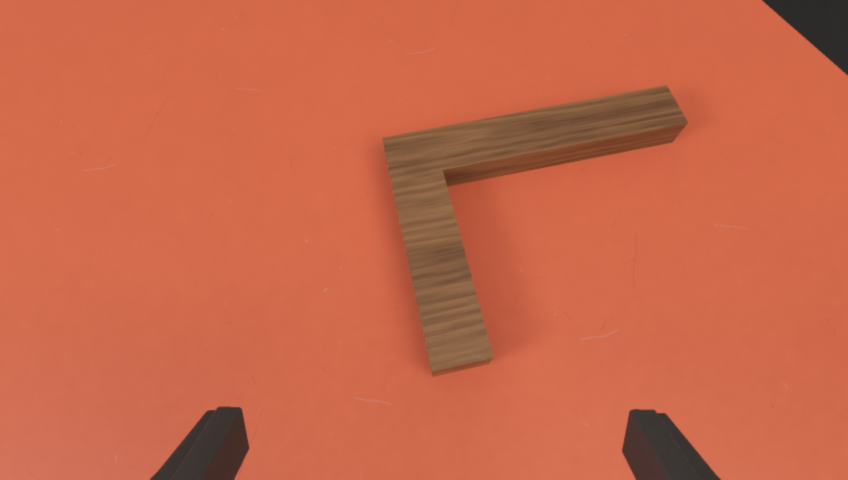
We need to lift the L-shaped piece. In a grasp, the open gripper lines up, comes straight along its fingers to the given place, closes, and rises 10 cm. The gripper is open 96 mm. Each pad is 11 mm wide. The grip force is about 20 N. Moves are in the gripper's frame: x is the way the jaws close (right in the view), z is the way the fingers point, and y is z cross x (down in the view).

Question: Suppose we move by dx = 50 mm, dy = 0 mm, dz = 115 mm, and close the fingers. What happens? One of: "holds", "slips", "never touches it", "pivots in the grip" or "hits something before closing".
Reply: hits something before closing

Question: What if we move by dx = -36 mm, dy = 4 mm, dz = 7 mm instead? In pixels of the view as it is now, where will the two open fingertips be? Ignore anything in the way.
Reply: (126, 419) and (477, 422)
